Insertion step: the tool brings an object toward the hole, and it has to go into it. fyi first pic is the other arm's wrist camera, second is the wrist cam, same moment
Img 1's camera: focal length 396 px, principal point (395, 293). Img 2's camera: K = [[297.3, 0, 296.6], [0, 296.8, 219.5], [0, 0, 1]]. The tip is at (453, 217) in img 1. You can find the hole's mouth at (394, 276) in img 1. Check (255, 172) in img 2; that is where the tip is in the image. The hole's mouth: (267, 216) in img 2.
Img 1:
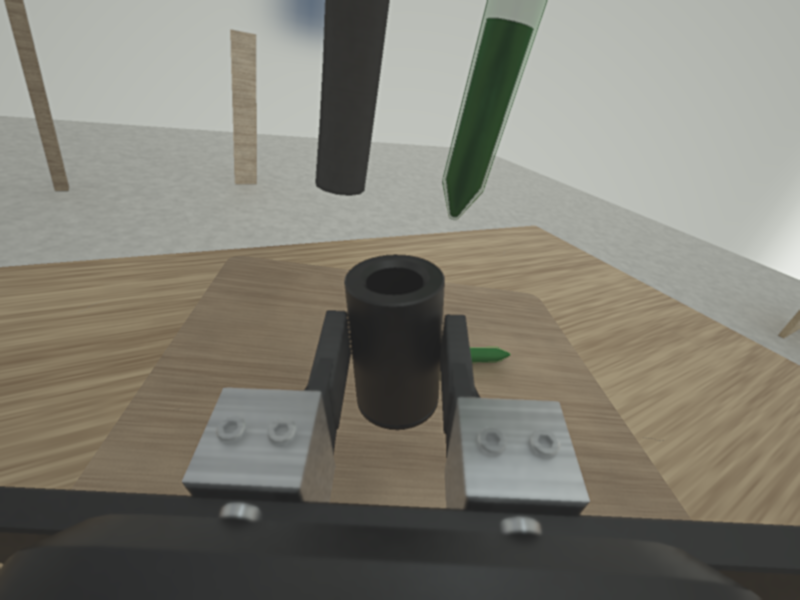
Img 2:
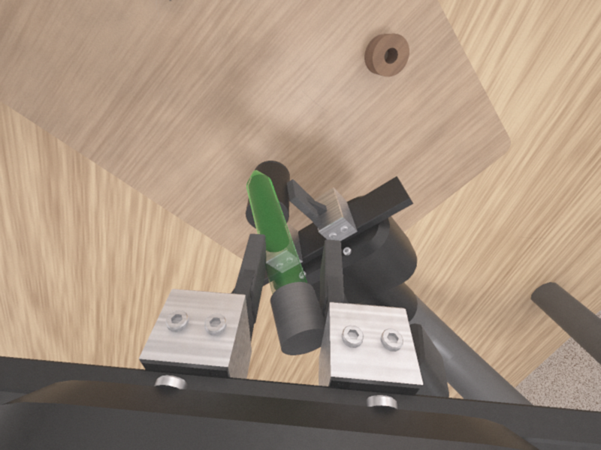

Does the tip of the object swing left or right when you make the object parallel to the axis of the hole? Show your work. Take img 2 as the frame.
Tip at (255, 172)
50 mm back along its center line: (279, 253)
If it were straight, that would be at (239, 252)
The difference has a component of 39.4 px right
At about 3.04 px/mm, that's 39.4 / 3.04 = 13.0 mm
Its back end leans asin(13.0 / 50) = 15° that way, so its tip points left
Answer: right

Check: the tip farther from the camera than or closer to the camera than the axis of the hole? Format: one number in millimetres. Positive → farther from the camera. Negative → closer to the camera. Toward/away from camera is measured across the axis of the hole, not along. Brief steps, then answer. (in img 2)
Img 2: tip at (255, 172), hole at (267, 216)
Img 1: tip at (453, 217), hole at (394, 276)
Let g be the gap along the axis, d the offset away from img 2's camera, and s the offset to the right in img 2
s ≈ -8.7 mm
In img 2 it looks -19.0 mm out along the axis: 0.64 g + 0.77 d + 0.03 s = -19.0
In img 1 it looks 15.7 mm out along the axis: 0.86 g - 0.31 d - 0.4 s = 15.7
Solving: g = 4.2 mm, d = -27.8 mm
Answer: -27.8
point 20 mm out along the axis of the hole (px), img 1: (392, 190)
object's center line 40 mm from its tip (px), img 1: (501, 53)
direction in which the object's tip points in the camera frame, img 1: [-0.15, 0.71, 0.69]
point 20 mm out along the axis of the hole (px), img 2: (264, 242)
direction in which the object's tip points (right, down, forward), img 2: [-0.26, -0.65, 0.71]
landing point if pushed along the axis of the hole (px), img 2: (256, 168)
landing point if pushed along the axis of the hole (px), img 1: (452, 231)

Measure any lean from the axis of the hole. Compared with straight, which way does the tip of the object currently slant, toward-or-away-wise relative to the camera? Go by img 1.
Away from the camera

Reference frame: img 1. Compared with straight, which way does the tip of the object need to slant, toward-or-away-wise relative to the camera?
Toward the camera
